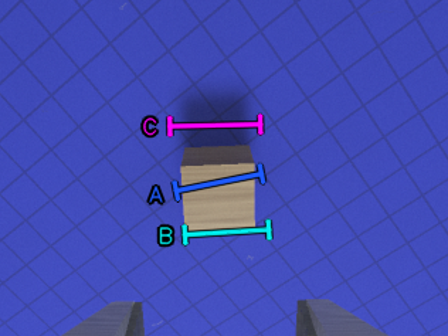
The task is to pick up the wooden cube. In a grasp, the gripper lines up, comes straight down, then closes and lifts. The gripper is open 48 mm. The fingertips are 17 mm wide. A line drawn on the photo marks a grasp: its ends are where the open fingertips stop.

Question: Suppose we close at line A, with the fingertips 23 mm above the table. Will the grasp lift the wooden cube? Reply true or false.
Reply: true
